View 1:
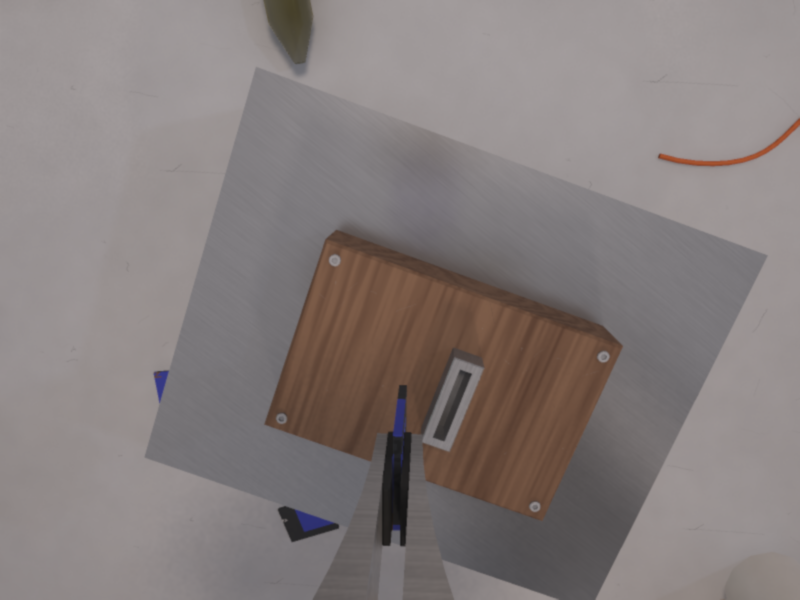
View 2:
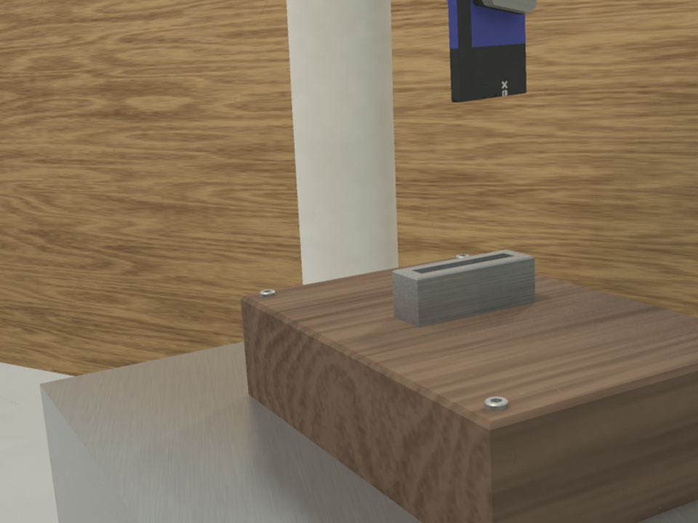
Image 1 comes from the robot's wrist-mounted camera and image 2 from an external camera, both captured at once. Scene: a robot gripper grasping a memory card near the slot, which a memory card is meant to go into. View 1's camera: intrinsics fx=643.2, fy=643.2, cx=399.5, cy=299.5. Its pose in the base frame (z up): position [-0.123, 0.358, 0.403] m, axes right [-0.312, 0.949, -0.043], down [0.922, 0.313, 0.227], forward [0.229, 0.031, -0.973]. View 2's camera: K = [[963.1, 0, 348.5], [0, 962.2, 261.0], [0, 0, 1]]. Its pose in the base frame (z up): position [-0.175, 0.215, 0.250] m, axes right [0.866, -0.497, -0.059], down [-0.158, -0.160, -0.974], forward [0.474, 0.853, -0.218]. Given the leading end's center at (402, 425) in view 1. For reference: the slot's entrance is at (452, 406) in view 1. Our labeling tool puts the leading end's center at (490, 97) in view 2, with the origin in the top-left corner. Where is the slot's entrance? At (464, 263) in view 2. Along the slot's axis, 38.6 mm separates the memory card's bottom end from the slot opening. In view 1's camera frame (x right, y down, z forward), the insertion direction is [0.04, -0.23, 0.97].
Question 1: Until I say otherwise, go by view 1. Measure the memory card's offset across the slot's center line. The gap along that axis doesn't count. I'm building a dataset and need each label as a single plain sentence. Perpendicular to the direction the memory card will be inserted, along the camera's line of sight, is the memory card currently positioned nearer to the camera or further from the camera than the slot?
It is positioned nearer to the camera.
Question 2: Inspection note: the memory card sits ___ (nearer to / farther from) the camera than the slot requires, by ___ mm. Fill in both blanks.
Nearer to, 10.2 mm
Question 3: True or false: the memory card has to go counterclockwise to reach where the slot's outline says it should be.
False.
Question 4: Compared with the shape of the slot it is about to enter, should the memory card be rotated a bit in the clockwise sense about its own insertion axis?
Yes
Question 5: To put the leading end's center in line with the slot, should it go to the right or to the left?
Right
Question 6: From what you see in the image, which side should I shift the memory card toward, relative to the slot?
The right
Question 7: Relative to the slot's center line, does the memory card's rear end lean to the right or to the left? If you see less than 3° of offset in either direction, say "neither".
neither
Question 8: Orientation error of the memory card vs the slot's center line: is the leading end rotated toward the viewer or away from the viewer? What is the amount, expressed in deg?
0°
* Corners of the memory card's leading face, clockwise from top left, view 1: (399, 384), (406, 384), (405, 465), (398, 465)
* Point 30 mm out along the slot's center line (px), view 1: (455, 445)
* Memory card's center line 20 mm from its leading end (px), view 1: (399, 459)
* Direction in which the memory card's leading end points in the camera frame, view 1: [0.04, -0.23, 0.97]
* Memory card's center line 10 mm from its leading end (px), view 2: (489, 48)
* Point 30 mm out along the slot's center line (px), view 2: (459, 133)
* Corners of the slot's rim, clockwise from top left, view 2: (411, 270), (503, 253), (515, 255), (421, 273)
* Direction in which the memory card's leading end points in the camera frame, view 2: [0.06, 0.97, 0.22]
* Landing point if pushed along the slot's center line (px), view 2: (495, 279)
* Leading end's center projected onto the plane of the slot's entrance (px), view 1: (407, 377)
